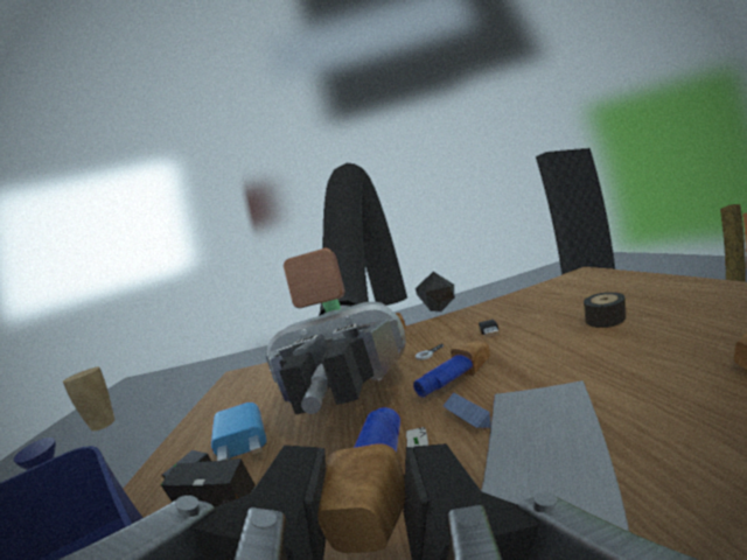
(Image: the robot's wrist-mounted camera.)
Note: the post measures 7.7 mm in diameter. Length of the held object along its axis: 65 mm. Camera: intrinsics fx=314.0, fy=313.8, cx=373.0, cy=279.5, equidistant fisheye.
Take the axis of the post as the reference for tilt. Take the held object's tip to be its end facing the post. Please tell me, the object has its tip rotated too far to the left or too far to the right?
Too far to the right.

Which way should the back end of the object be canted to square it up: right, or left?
It should be canted right.

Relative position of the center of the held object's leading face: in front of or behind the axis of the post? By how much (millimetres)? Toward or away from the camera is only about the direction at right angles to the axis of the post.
2.6 mm behind

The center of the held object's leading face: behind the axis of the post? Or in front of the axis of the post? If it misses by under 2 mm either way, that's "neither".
Behind

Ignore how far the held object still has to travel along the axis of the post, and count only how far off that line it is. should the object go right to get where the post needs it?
no

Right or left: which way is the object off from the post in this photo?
It's off to the right.

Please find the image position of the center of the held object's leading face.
(385, 421)

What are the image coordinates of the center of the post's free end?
(310, 405)

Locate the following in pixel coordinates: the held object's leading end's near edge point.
(387, 407)

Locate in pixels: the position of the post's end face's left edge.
(301, 403)

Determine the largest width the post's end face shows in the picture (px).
19

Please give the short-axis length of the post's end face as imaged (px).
17

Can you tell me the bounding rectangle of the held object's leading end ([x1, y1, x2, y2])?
[370, 407, 400, 434]

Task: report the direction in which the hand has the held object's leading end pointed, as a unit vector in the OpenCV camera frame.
[0.14, 0.03, 0.99]

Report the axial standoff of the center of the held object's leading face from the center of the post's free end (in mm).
1.2

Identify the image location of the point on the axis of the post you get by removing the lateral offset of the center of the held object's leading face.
(310, 406)

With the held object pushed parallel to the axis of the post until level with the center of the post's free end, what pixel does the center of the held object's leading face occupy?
(385, 420)
